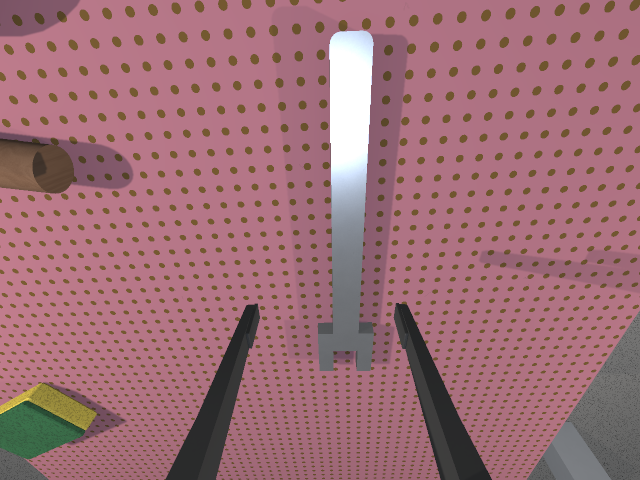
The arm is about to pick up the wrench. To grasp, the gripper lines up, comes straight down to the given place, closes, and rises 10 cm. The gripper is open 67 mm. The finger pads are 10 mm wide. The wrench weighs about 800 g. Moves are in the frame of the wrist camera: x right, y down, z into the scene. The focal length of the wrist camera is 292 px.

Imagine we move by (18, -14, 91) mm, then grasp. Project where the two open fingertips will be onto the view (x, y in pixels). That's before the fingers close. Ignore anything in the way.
(305, 266) and (388, 265)

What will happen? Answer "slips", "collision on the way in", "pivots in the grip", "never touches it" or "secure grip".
secure grip
